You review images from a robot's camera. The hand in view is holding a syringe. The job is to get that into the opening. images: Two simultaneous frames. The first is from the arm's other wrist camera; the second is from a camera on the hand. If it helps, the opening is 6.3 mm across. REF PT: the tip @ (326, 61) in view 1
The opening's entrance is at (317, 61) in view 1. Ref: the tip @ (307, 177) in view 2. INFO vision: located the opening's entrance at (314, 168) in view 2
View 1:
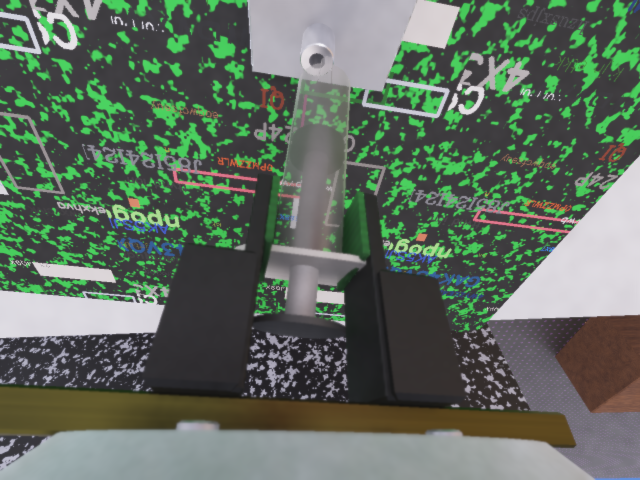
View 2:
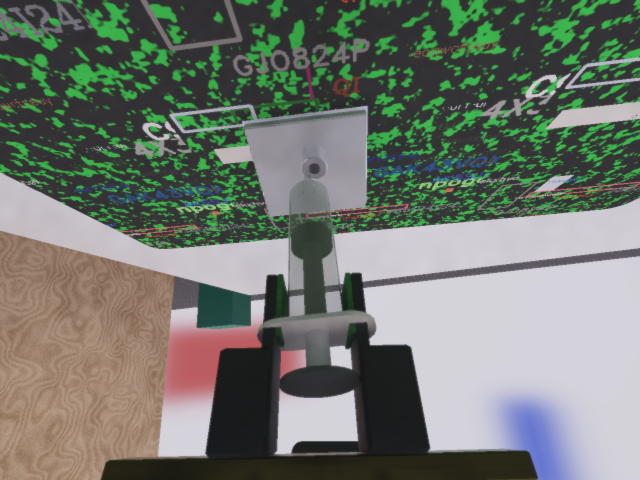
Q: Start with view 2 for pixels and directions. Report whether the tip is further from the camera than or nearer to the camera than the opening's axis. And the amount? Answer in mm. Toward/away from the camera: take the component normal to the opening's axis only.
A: further, 3.1 mm

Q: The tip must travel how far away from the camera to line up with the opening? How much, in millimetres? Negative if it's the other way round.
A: -3.1
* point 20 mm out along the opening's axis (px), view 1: (313, 98)
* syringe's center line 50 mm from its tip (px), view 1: (315, 167)
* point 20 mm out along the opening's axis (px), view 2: (315, 193)
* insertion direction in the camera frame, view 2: [-0.02, -0.72, 0.70]
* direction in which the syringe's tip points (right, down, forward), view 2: [-0.05, -0.73, 0.69]
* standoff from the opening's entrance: 3.3 mm
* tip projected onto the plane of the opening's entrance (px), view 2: (307, 174)
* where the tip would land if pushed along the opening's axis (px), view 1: (327, 55)
